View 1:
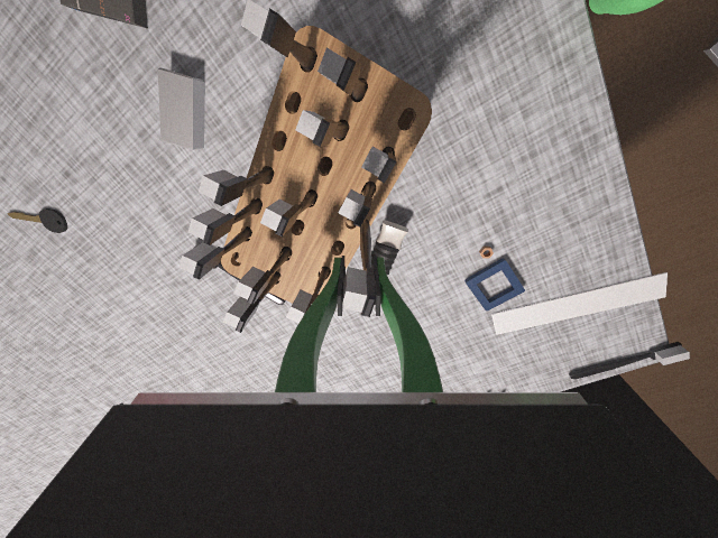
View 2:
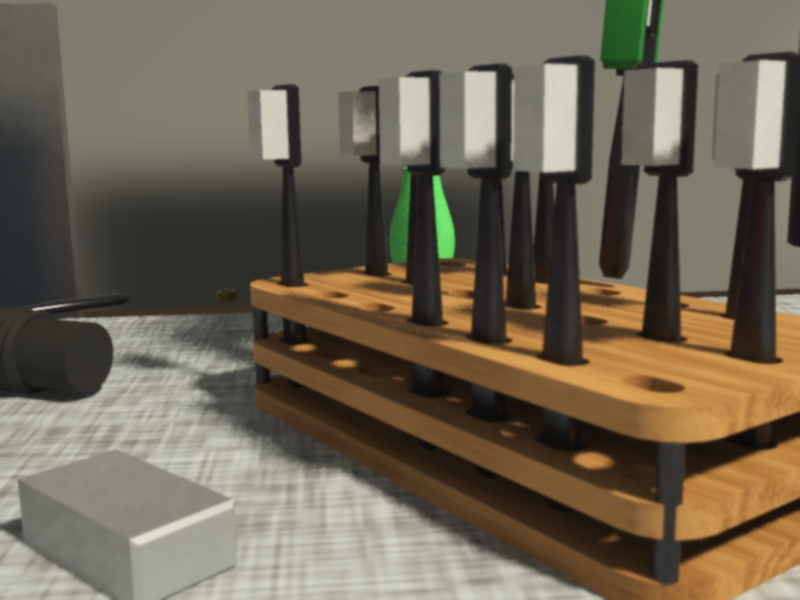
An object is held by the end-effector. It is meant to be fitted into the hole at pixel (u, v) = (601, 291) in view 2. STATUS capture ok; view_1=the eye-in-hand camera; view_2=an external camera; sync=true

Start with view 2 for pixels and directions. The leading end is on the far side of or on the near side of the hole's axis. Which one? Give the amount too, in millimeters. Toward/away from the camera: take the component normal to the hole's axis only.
Far side, 9 mm
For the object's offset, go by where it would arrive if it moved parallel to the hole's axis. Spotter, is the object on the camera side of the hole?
No
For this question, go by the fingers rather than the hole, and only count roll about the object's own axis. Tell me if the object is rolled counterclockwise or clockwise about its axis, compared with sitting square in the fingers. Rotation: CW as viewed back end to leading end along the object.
Clockwise
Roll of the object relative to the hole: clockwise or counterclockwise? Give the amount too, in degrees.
Counterclockwise, 13 deg
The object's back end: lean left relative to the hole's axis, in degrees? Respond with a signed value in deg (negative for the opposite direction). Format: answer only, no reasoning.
-4
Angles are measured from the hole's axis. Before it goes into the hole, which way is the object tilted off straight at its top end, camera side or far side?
Far side
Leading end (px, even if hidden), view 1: (364, 223)
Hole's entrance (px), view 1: (352, 220)
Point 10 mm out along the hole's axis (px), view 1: (350, 225)
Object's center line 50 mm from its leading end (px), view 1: (366, 255)
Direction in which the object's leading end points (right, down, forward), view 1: [0.00, -0.49, 0.87]
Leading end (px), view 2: (612, 277)
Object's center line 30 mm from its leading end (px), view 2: (622, 182)
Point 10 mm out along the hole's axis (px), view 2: (602, 259)
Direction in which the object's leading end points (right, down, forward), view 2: [-0.07, 0.99, 0.14]
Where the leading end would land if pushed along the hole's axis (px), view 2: (612, 287)
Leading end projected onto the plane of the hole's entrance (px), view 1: (365, 222)
